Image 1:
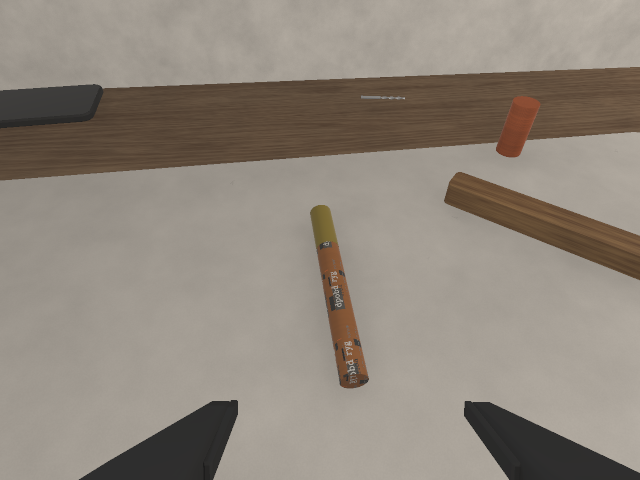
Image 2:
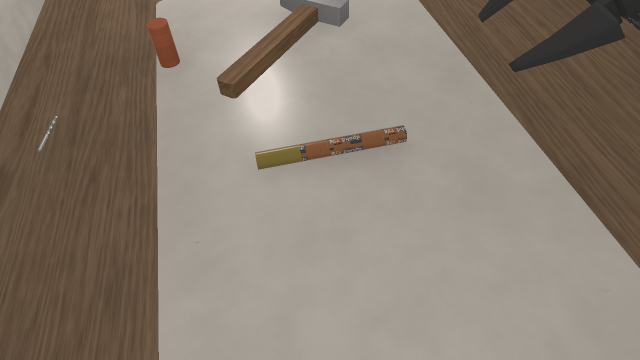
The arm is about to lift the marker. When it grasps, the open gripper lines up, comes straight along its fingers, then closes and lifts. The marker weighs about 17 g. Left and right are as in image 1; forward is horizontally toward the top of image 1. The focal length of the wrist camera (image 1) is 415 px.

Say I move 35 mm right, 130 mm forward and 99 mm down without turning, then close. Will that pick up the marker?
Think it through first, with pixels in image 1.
Open fingertips: [336, 278] and [429, 279]
Their height above the table: 8 mm
Way in: a finger hits the marker at [337, 285].
Answer: No

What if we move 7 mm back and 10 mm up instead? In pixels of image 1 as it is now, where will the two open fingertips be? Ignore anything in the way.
[228, 417] and [481, 418]

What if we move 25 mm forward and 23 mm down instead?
[256, 364] and [429, 365]

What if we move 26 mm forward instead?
[249, 326] and [443, 327]

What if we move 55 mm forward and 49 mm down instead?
[268, 333] and [406, 334]
